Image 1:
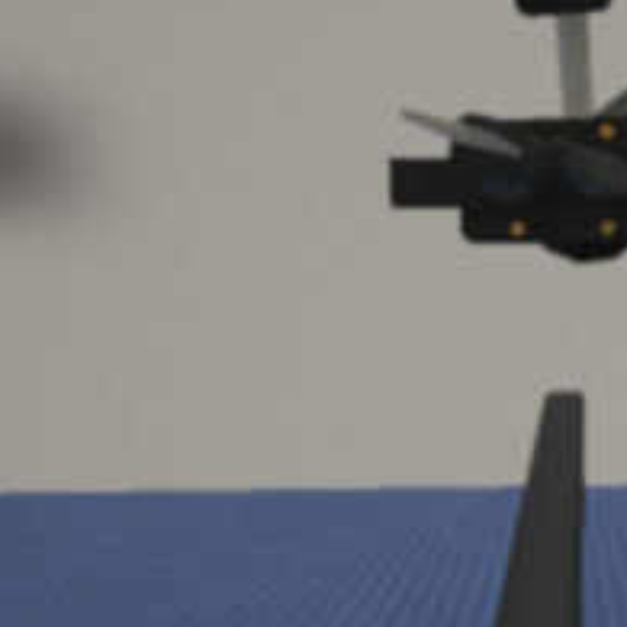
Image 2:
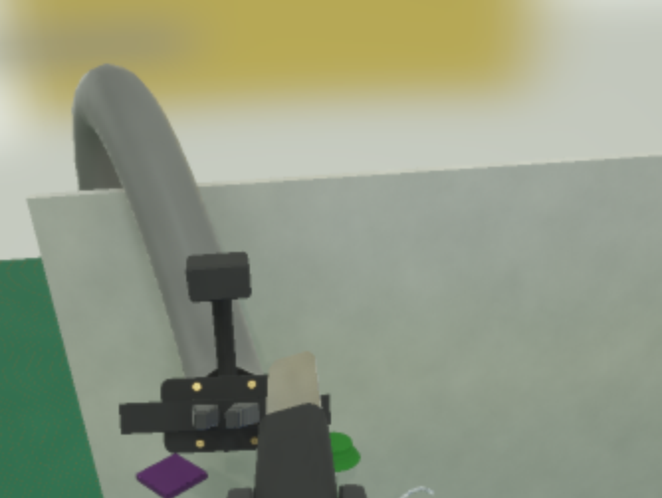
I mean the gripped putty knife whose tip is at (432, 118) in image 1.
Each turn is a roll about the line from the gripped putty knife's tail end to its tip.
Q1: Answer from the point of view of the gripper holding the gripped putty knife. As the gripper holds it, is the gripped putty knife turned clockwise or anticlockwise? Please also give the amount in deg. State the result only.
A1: anticlockwise, 15°
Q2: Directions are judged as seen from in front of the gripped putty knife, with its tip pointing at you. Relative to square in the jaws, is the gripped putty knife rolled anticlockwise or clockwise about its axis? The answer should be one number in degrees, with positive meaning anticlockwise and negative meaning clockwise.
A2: -15
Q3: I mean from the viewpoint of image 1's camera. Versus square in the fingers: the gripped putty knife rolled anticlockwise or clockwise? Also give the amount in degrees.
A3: clockwise, 15°
